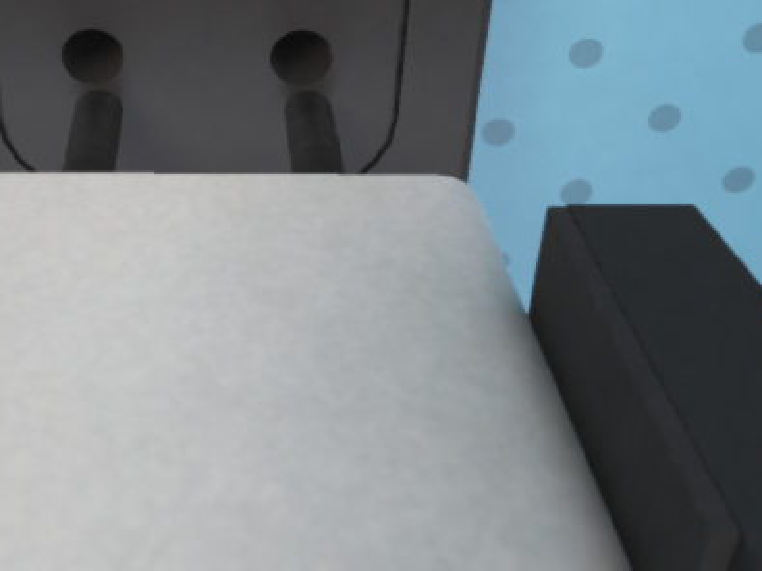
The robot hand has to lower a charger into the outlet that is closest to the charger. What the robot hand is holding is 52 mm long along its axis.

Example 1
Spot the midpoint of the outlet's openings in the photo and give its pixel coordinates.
x=197, y=57
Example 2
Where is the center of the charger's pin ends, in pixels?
x=203, y=107
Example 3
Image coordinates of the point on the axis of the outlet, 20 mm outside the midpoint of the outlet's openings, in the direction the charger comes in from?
x=194, y=188
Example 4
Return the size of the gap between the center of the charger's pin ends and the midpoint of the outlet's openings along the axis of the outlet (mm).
1.4
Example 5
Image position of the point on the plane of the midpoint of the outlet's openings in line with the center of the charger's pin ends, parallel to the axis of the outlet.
x=203, y=99
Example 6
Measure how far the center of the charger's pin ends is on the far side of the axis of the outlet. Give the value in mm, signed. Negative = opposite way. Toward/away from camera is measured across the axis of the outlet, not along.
4.4
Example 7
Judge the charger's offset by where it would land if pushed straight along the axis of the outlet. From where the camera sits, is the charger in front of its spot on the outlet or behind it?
behind
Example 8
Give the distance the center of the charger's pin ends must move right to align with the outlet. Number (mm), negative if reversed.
-0.6
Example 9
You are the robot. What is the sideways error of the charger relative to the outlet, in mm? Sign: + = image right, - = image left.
+0.6 mm
